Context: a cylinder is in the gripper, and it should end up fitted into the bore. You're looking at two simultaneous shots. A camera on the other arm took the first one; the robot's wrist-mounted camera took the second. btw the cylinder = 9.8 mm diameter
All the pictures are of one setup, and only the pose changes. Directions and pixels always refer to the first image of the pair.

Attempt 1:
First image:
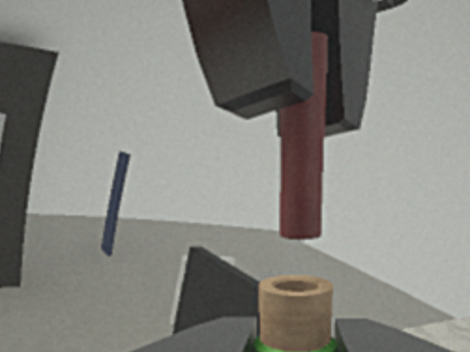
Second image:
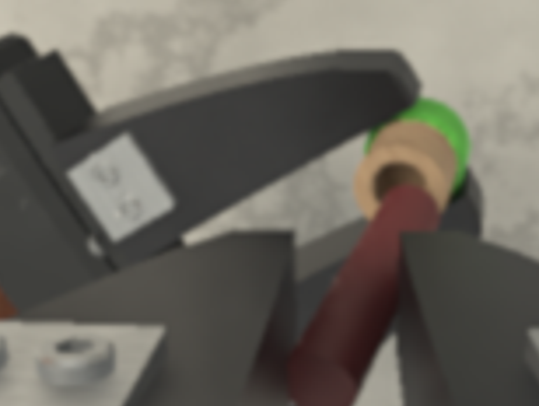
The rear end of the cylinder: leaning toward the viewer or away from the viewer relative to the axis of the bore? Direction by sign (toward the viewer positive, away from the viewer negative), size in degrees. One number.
4
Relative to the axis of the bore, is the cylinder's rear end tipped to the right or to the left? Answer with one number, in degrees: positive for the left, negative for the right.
0
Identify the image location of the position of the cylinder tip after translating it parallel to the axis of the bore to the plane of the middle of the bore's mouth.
(299, 279)

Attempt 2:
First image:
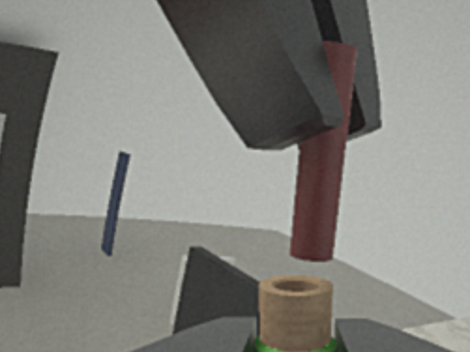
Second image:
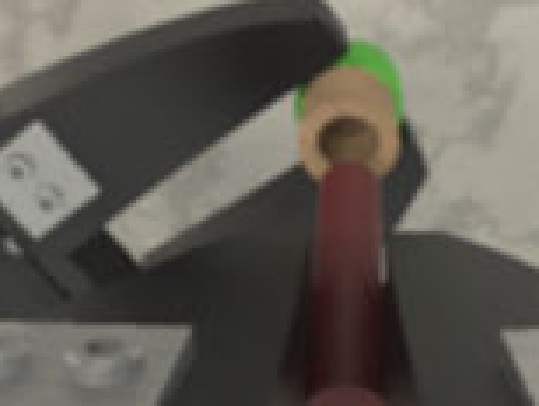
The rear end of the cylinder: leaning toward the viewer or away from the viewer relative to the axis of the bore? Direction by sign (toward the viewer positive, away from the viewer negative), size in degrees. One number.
3
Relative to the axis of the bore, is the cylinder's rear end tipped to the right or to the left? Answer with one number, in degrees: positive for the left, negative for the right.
-4
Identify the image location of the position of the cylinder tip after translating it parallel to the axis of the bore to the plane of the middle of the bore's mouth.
(310, 286)

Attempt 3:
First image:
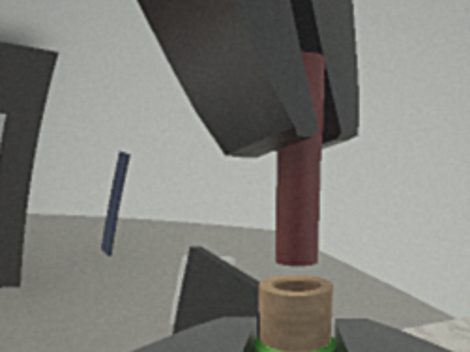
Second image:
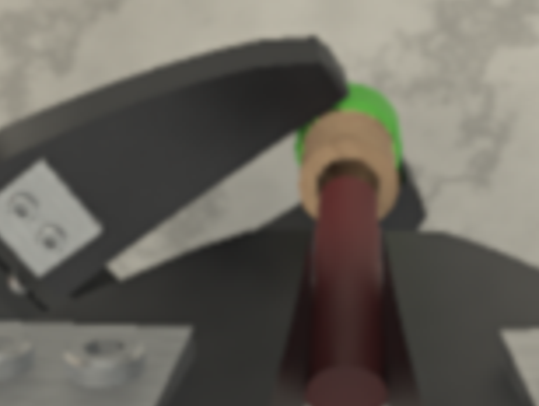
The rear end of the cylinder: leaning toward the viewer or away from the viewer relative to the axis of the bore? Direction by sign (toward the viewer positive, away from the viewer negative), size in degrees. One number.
0
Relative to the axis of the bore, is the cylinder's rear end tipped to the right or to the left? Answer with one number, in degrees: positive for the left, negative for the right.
0
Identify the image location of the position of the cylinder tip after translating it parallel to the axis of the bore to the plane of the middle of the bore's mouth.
(296, 284)

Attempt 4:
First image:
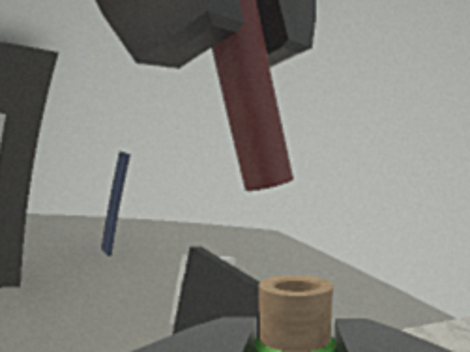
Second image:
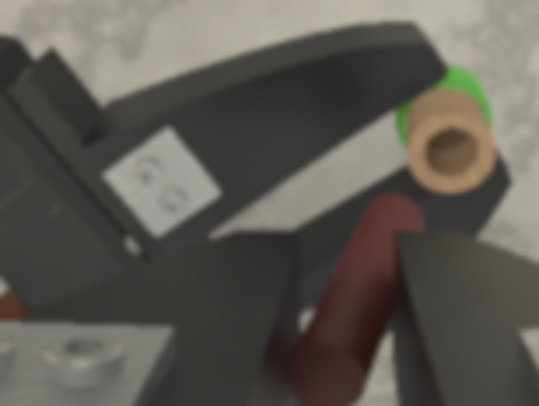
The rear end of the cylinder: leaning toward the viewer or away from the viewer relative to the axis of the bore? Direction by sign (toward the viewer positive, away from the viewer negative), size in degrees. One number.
7
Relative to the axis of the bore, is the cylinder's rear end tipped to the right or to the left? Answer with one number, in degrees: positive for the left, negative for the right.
13
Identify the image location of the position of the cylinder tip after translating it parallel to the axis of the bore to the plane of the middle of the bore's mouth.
(268, 298)

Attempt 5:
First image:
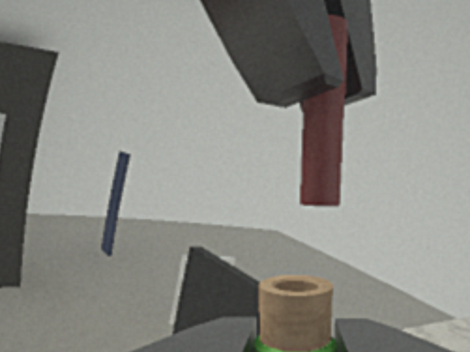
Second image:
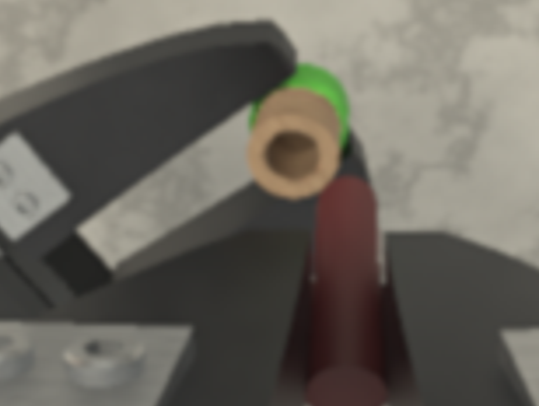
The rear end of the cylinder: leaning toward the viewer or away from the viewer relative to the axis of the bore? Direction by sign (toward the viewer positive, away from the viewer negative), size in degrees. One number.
-1
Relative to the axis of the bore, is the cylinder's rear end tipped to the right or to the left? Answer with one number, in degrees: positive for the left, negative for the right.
0
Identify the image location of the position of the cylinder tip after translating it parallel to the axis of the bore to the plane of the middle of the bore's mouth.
(317, 274)

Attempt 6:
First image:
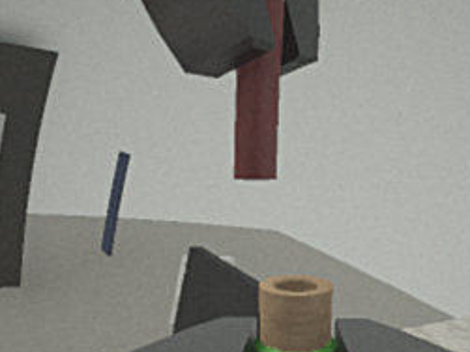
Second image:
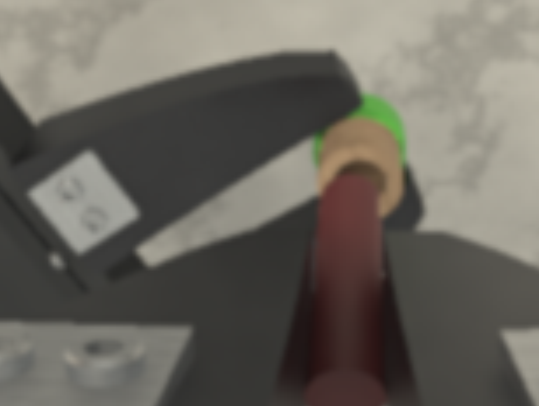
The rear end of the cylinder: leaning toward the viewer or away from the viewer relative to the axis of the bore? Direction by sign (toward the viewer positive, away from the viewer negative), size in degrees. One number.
1
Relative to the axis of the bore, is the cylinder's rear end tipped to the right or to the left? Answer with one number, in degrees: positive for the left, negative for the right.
-1
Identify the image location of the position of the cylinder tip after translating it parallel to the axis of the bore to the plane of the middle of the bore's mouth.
(255, 279)
